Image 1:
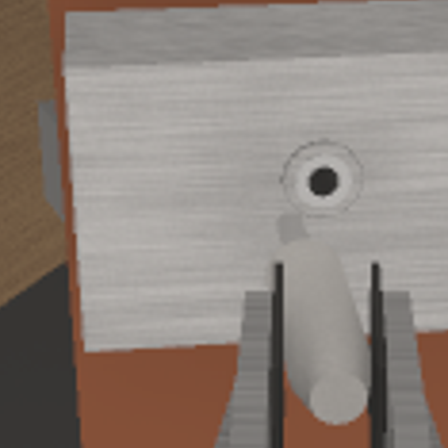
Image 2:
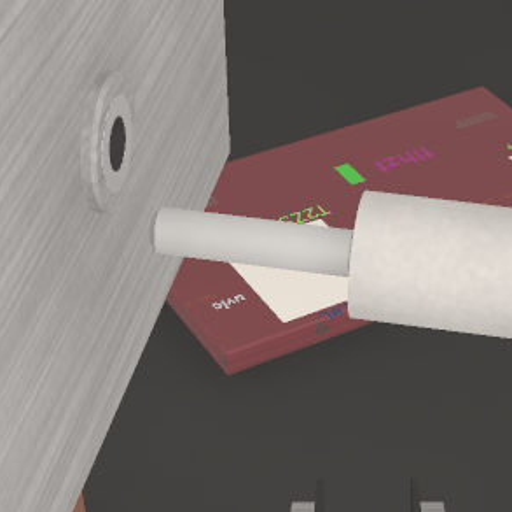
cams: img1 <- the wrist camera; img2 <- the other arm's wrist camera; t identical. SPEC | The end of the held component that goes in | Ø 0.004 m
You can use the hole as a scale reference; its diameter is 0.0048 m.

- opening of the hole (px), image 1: (323, 181)
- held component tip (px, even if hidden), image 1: (289, 222)
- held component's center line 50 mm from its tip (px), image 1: (335, 387)
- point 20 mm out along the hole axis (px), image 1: (342, 236)
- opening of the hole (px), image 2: (117, 144)
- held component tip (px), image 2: (154, 229)
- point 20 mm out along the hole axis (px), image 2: (341, 170)
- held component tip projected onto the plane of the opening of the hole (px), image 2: (103, 223)
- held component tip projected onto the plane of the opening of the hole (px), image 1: (286, 210)

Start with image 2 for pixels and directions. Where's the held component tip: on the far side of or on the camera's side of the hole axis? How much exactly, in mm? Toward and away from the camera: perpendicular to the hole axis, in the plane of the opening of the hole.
camera's side, 2.2 mm

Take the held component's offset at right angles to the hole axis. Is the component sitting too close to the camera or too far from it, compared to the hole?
Too close
